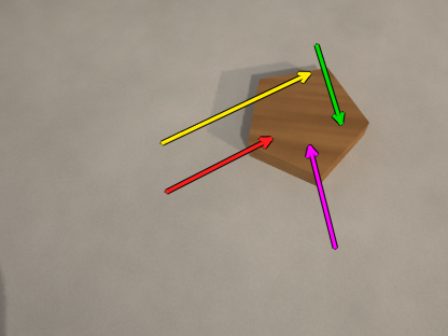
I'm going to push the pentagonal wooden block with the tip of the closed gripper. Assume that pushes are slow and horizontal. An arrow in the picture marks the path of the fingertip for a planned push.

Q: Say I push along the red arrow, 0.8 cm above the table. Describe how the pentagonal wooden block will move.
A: It slides along with almost no turn.
